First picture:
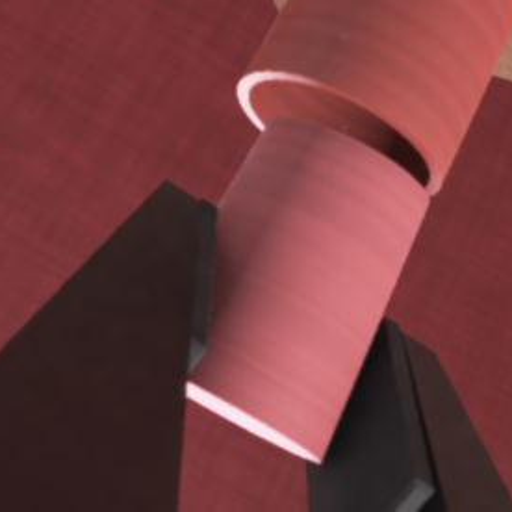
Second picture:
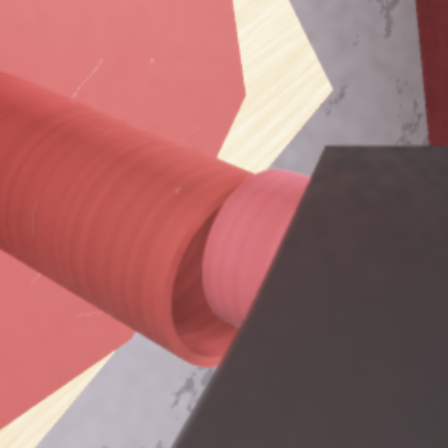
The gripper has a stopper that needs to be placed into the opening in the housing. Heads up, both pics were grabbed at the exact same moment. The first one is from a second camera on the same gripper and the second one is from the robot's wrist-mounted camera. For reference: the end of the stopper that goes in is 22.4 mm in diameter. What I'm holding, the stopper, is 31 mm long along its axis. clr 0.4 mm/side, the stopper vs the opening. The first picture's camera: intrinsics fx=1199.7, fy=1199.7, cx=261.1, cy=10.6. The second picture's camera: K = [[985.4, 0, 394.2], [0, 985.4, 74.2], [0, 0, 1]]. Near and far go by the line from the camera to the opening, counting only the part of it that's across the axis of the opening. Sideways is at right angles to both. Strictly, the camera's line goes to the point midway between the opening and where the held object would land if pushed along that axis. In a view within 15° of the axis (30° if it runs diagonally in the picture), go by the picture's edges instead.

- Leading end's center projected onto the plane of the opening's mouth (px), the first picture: [350, 157]
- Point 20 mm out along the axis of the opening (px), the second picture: [353, 330]
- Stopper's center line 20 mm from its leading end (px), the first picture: [268, 318]
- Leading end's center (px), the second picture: [259, 245]
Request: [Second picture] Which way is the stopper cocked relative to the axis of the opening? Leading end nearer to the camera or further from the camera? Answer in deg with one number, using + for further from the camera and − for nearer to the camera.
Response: -2
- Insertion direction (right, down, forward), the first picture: [0.45, -0.79, 0.42]
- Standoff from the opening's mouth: 1.0 mm
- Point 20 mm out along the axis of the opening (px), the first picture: [258, 291]
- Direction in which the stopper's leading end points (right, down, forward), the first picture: [0.46, -0.82, 0.35]
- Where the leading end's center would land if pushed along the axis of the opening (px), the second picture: [253, 243]
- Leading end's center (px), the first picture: [346, 164]
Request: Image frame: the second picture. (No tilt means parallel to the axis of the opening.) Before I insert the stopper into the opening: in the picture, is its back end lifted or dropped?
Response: Lifted
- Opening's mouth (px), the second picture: [240, 273]
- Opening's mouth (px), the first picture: [337, 138]
